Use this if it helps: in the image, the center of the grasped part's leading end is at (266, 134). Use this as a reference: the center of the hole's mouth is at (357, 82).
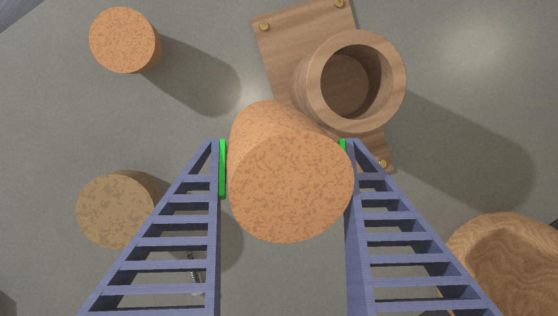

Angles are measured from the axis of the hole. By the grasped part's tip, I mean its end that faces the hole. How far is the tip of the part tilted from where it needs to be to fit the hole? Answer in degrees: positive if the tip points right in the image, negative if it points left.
-8°

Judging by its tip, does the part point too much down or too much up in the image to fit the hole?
up

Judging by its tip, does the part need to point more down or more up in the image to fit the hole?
down

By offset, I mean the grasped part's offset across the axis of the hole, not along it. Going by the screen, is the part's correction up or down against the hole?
The correction is up on the screen.

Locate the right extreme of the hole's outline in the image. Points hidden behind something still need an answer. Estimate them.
(393, 82)

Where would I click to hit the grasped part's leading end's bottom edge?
(264, 166)

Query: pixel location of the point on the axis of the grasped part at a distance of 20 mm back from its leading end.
(281, 165)

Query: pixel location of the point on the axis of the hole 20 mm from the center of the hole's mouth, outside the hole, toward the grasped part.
(373, 79)

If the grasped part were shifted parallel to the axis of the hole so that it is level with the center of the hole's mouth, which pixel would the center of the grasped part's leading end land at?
(263, 127)

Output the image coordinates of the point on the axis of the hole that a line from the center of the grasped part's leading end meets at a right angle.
(385, 77)

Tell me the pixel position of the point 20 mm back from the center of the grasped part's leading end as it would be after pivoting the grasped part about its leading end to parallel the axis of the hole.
(269, 141)
